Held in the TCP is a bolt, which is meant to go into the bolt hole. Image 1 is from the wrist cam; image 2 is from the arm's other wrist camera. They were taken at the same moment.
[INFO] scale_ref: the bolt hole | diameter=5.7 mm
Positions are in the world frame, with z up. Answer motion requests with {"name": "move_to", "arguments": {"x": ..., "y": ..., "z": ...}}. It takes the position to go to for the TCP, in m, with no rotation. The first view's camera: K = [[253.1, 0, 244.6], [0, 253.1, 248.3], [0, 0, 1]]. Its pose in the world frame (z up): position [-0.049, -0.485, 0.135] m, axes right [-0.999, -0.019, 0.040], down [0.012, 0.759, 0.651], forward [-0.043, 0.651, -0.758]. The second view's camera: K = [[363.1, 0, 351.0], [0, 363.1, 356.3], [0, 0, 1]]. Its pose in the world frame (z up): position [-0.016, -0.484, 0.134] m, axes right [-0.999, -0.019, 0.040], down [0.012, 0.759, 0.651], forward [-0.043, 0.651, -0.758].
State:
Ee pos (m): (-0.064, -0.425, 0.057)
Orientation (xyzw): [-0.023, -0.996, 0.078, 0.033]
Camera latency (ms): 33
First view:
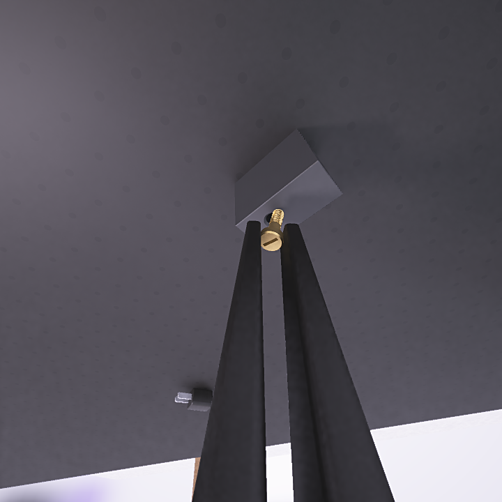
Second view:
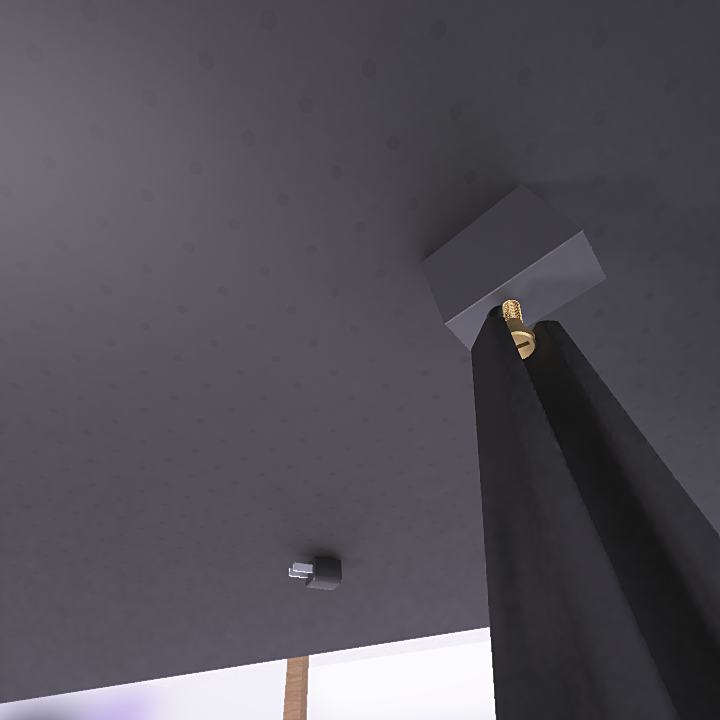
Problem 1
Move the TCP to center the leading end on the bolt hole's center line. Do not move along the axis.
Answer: {"name": "move_to", "arguments": {"x": -0.062, "y": -0.421, "z": 0.057}}
